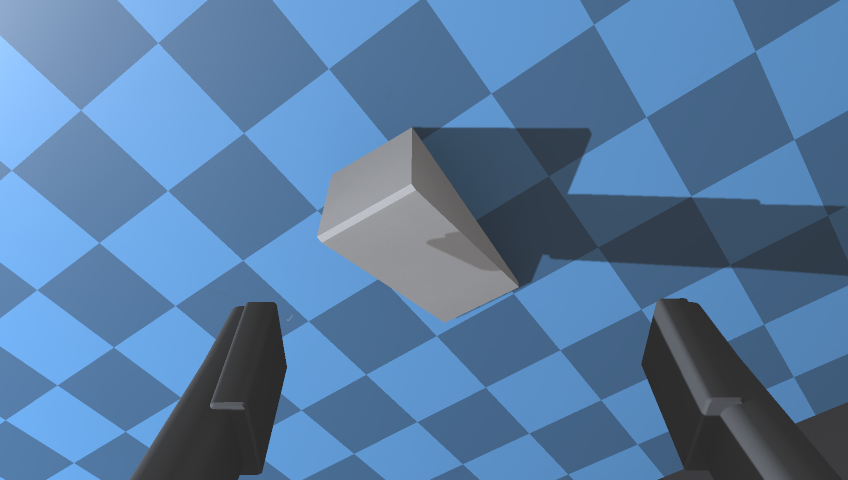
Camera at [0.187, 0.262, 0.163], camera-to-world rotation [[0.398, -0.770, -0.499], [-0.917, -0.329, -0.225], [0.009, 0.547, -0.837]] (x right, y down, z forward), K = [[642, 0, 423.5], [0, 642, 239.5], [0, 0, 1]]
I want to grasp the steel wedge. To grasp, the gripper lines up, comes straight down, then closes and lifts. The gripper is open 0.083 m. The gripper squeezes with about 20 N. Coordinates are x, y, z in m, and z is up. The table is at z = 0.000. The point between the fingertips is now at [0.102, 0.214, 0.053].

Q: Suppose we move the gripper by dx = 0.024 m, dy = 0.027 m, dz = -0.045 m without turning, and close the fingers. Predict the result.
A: It slips out as the fingers close.

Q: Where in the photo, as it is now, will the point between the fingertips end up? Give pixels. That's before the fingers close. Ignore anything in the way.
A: [400, 119]

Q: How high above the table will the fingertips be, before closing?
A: 0.008 m

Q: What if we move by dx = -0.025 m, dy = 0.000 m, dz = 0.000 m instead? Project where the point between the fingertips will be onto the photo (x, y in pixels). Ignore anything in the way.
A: [421, 405]

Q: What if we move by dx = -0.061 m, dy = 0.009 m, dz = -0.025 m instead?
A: [346, 410]

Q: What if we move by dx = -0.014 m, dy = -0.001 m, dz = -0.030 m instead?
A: [440, 298]

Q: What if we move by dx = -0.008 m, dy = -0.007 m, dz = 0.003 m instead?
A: [479, 376]

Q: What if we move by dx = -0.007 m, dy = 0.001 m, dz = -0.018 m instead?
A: [446, 305]

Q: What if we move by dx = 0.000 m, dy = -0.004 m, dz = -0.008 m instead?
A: [478, 317]
